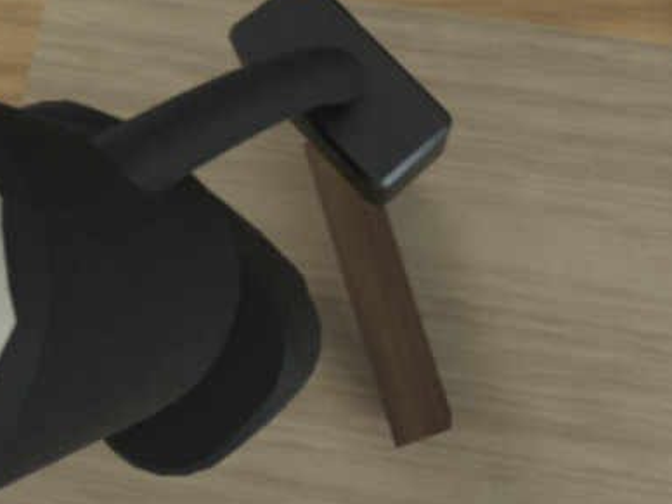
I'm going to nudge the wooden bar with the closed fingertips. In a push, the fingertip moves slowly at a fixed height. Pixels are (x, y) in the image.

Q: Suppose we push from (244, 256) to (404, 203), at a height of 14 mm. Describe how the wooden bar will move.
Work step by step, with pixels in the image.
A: In the image, it goes mostly right.
The center of mass is at (378, 282).
The push's line passes above the center of mass.
Pushing right, above the center of mass, turns it clockwise.
Answer: It slides, and turns clockwise by about 35° (seen from above).
